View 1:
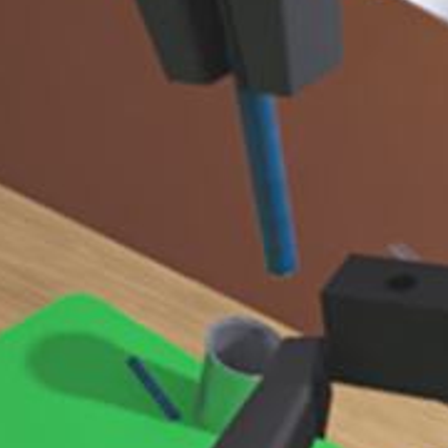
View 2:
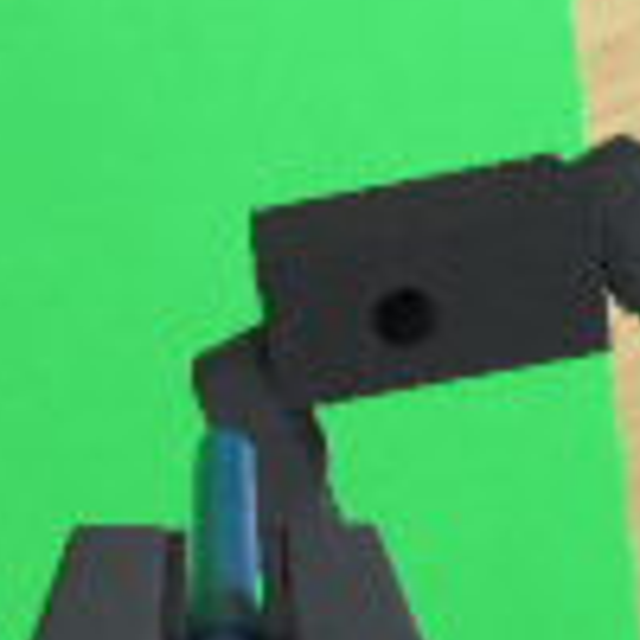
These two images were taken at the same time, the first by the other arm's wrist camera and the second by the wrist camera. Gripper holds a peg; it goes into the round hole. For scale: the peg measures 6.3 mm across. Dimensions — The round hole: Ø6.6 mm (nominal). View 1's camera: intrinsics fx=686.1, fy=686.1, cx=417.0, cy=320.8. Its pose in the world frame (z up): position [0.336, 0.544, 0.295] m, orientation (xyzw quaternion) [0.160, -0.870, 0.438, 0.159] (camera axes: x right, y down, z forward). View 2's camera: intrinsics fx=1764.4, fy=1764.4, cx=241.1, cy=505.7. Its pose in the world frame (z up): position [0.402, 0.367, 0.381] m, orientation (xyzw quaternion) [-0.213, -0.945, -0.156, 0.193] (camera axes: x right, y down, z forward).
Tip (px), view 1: x=282, y=271
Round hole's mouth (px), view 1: x=401, y=281
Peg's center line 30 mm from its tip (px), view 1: x=258, y=121
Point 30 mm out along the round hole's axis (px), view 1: x=394, y=138
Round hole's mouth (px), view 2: x=404, y=319
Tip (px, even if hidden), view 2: x=223, y=452
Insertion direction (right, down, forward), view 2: [-0.01, -0.40, 0.92]
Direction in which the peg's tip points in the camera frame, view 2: [-0.01, -0.40, 0.92]
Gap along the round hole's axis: 4.5 mm
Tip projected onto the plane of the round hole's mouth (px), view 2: x=223, y=437
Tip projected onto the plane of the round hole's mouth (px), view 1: x=285, y=291

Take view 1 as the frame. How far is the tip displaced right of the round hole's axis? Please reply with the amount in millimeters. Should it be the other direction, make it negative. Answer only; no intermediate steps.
-23.4

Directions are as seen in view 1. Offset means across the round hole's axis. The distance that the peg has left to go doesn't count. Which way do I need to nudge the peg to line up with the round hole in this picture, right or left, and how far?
Right, 23.4 mm

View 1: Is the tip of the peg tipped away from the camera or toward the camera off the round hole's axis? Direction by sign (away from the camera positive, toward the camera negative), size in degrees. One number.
0
